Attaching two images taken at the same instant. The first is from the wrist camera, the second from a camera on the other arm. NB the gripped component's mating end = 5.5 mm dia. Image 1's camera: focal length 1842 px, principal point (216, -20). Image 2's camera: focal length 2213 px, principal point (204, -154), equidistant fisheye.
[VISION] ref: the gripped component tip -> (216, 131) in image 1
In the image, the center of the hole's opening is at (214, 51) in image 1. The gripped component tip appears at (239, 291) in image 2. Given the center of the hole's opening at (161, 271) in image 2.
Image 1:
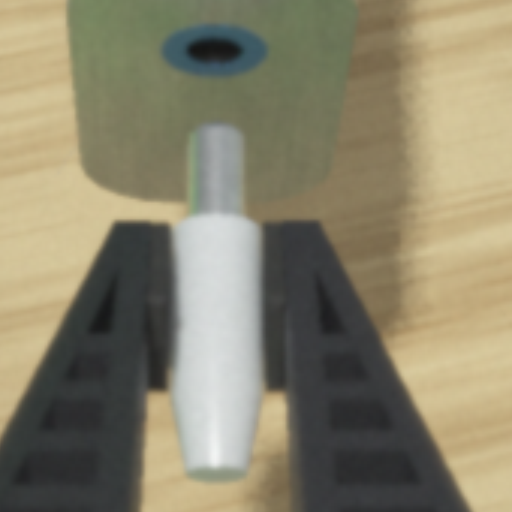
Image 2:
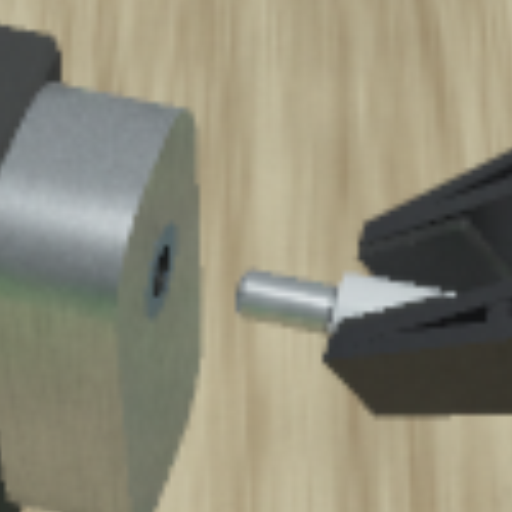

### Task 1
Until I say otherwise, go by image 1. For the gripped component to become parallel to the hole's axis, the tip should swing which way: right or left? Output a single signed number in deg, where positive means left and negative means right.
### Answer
0
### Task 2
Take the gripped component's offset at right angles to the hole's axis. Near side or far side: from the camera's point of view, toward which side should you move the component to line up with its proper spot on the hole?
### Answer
Near side
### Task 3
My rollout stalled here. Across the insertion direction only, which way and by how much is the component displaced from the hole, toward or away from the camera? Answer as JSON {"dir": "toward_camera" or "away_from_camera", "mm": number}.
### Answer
{"dir": "away_from_camera", "mm": 1.0}
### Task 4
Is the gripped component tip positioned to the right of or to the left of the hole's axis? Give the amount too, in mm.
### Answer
Right, 0.3 mm
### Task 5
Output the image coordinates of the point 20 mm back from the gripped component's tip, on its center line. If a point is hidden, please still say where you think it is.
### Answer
(216, 321)
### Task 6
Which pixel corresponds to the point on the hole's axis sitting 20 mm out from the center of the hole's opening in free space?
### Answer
(213, 231)
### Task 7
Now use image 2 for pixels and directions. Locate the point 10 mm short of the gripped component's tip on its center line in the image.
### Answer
(329, 310)
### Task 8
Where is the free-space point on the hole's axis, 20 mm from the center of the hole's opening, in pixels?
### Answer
(341, 308)
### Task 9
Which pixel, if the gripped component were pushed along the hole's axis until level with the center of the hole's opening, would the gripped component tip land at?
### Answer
(162, 275)
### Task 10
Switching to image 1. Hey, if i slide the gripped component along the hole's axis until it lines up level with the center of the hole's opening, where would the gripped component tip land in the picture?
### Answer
(216, 56)
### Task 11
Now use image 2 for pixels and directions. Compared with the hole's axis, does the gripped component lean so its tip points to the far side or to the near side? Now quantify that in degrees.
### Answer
0°
